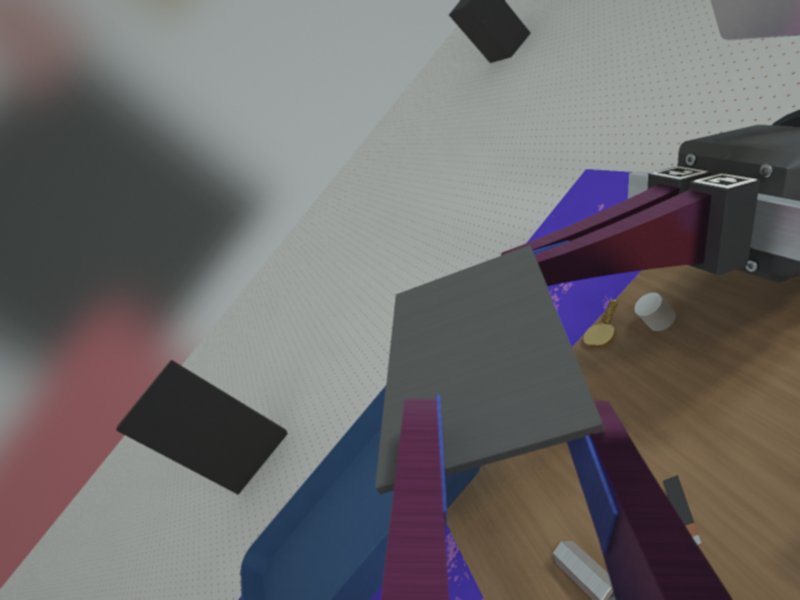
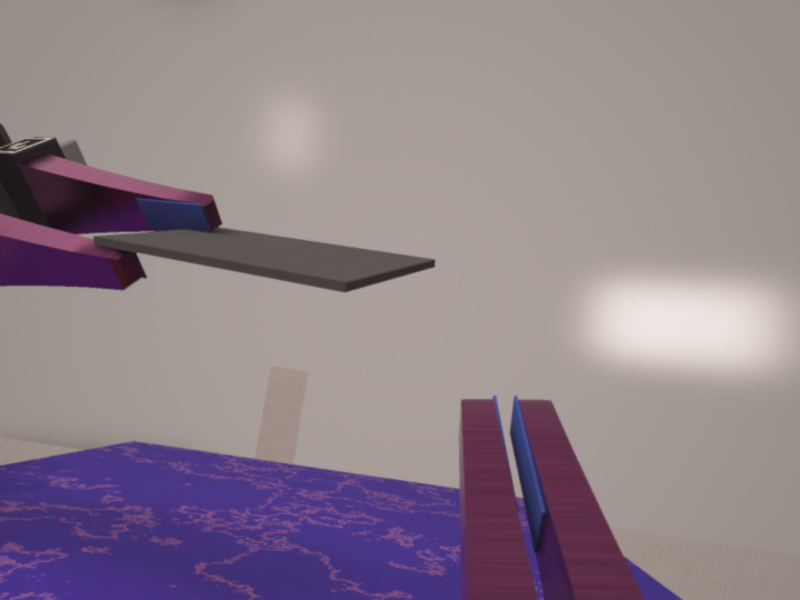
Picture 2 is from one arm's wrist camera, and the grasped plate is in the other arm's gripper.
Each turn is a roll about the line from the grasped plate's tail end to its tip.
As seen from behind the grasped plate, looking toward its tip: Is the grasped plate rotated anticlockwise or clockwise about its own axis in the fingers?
anticlockwise
